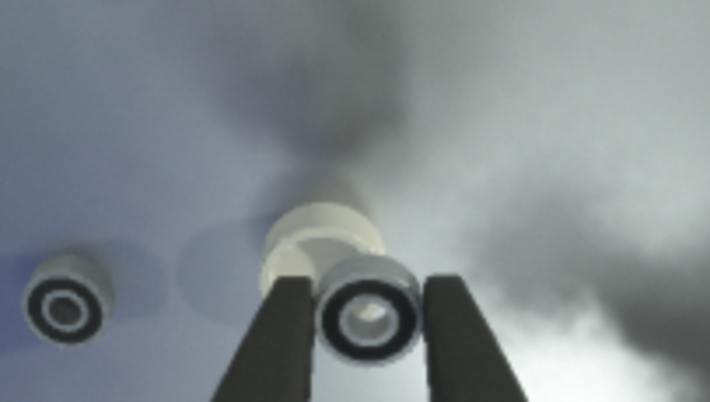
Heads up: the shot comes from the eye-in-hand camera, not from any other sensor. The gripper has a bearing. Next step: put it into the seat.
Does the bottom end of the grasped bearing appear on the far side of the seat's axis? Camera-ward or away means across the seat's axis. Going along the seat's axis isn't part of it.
no
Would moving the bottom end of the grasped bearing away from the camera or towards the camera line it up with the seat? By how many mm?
away, 7.4 mm
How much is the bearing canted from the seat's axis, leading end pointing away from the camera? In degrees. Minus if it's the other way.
3
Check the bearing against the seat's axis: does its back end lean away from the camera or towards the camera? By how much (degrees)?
towards, 3°
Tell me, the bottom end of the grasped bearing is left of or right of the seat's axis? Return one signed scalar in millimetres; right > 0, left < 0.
8.5
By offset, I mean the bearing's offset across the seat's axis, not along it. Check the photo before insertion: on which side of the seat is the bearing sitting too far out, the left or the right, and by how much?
The right, 8.5 mm
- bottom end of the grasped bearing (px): (369, 302)
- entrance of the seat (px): (322, 283)
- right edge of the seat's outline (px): (373, 285)
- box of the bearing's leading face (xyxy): [315, 253, 422, 348]
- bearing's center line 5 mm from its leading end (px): (368, 316)
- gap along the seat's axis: 18.2 mm
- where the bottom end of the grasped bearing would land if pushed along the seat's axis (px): (368, 251)
